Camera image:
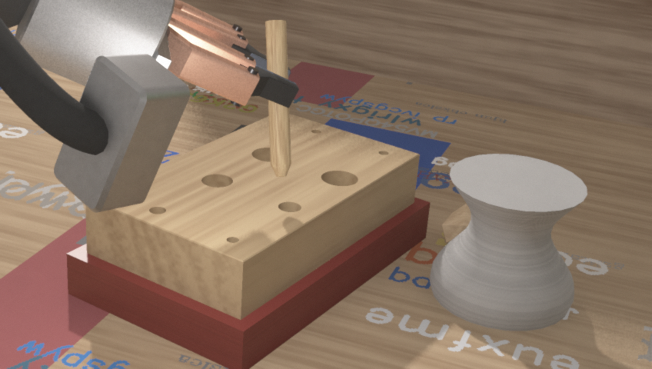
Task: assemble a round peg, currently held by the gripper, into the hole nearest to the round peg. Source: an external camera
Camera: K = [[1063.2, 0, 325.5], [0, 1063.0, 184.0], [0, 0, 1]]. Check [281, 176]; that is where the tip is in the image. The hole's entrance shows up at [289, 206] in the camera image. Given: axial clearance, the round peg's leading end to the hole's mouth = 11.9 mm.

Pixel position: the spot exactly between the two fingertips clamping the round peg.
[288, 87]

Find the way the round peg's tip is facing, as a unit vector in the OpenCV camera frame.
[0.04, 1.00, -0.01]

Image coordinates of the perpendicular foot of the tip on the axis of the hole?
[291, 182]

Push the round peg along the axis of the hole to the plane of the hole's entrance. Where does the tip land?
[279, 201]

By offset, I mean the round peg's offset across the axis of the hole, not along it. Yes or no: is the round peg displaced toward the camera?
No

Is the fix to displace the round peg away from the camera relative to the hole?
No

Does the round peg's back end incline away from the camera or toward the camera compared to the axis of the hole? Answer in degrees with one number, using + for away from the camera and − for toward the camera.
26
